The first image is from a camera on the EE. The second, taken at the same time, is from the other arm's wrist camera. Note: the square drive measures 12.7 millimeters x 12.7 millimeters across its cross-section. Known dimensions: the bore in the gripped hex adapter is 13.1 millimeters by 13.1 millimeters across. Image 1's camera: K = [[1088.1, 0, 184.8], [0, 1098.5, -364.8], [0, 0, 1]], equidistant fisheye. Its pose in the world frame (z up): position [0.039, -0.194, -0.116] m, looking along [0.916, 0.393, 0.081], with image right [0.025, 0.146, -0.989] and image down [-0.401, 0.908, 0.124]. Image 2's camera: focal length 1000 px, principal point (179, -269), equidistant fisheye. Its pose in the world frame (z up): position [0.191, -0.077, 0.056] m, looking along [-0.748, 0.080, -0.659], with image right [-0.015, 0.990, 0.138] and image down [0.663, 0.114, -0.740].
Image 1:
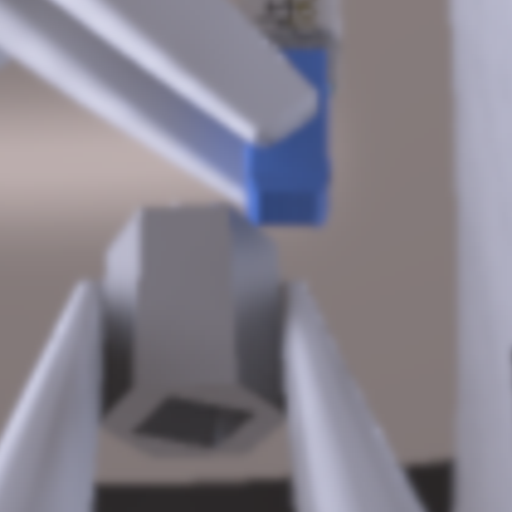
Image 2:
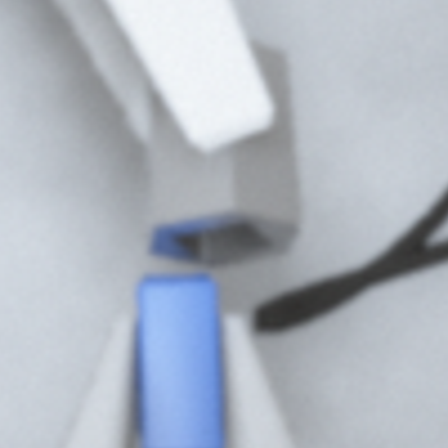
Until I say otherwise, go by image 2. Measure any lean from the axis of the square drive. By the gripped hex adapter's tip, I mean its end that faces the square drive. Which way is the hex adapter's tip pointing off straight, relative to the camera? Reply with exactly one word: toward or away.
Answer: toward
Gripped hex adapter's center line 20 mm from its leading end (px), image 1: (192, 354)
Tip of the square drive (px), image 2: (176, 280)
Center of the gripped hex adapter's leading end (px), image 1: (191, 247)
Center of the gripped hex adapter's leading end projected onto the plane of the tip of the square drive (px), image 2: (223, 258)
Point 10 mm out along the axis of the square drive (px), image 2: (174, 225)
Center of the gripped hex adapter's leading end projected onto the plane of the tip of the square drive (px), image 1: (193, 234)

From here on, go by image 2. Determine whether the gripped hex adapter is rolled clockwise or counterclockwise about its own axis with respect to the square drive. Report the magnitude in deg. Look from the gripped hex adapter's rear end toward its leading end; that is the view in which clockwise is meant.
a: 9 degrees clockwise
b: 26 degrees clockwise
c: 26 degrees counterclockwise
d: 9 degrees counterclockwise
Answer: b

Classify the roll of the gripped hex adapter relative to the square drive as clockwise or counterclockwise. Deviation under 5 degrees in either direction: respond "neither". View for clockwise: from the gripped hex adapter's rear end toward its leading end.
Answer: Clockwise

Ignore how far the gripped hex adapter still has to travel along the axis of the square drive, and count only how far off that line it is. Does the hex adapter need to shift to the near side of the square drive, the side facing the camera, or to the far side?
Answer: far

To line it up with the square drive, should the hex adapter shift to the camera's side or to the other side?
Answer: the other side
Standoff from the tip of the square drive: 0.0027 m
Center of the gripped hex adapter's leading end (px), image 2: (223, 242)
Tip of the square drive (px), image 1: (287, 209)
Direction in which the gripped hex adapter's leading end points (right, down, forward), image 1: [0.00, -0.37, 0.93]
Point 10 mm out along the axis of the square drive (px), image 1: (286, 261)
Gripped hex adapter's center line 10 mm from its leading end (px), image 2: (220, 185)

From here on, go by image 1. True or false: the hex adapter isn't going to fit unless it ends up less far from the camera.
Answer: True

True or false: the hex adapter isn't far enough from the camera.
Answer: False
